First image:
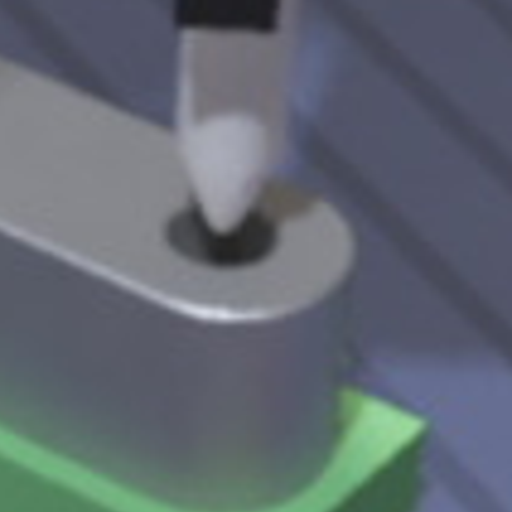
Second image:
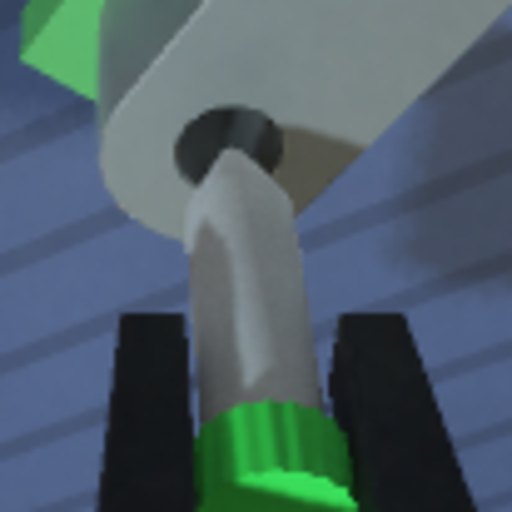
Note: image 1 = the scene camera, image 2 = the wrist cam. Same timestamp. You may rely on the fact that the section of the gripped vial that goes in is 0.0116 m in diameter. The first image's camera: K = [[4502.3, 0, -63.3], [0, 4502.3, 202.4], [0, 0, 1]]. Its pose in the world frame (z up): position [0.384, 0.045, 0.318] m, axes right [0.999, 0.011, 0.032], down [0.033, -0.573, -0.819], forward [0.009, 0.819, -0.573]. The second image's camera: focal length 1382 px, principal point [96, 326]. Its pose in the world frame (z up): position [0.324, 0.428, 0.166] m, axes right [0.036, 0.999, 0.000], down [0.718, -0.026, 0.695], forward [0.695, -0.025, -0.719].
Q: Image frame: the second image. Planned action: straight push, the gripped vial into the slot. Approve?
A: Yes. It's lined up and straight, so slide it straight in.
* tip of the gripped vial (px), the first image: [222, 223]
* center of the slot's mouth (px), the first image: [222, 232]
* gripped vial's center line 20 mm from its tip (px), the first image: [235, 67]
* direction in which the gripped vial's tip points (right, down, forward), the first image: [-0.03, 0.82, 0.57]
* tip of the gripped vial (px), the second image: [232, 158]
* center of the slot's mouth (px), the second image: [230, 152]
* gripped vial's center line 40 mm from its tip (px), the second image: [263, 422]
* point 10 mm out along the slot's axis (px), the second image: [236, 208]
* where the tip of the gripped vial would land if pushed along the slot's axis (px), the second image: [231, 152]
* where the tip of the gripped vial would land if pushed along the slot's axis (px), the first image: [222, 231]
